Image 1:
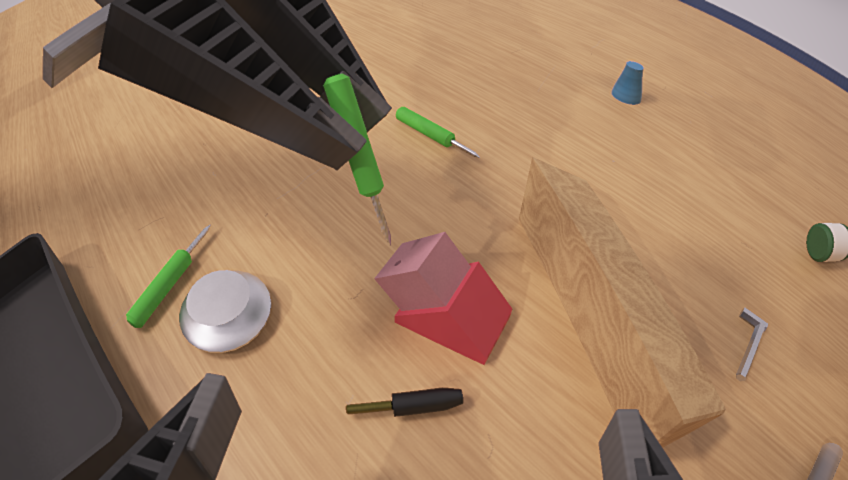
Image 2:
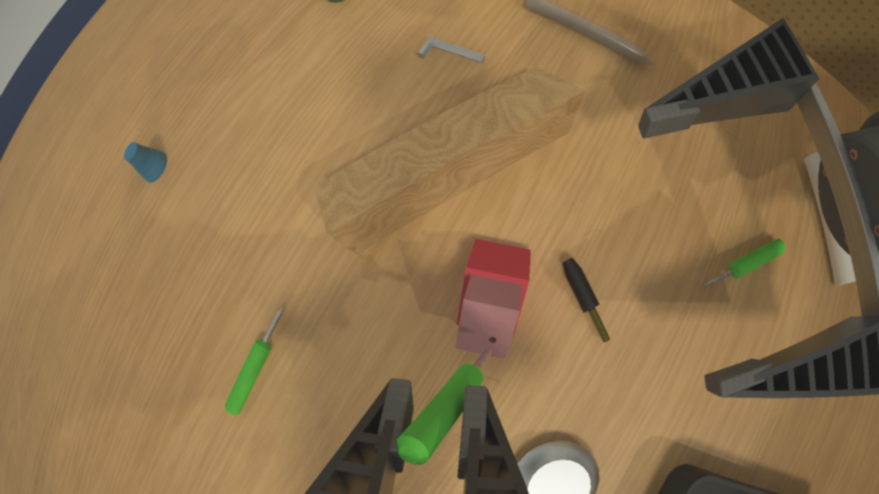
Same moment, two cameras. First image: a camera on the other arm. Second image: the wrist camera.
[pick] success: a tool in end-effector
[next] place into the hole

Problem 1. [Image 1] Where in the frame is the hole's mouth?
[397, 263]
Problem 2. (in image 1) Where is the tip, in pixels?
[390, 245]
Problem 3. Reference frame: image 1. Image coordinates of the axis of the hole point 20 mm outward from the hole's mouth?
[367, 225]
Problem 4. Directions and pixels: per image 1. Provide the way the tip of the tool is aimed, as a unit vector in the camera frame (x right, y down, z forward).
[0.28, 0.90, 0.34]
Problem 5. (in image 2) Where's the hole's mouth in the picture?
[492, 339]
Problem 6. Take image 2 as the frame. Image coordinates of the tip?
[490, 347]
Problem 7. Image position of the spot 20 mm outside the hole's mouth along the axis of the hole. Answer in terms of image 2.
[486, 373]
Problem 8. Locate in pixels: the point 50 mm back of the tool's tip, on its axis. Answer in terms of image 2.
[438, 417]
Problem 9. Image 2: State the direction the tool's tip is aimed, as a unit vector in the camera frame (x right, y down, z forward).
[0.41, -0.20, 0.89]
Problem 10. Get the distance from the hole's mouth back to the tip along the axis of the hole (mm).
8.6 mm
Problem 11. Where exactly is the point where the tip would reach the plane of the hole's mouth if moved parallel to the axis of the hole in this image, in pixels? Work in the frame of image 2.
[493, 333]
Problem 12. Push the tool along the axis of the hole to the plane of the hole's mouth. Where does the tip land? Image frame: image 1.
[403, 261]
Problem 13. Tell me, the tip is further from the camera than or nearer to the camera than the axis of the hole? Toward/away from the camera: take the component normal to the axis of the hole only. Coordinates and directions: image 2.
Nearer
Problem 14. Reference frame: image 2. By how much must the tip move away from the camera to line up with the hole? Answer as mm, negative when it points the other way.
3.3
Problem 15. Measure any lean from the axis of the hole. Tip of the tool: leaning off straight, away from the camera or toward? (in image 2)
Away
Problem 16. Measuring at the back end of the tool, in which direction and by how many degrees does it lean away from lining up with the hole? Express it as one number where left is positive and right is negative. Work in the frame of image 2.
+13°
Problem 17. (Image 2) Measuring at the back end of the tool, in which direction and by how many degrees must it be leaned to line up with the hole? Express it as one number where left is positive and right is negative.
-13°
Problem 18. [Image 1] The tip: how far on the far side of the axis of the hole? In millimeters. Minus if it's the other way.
-2.5
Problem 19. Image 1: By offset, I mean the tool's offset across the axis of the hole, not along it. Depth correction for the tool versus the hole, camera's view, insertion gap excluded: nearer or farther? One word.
farther
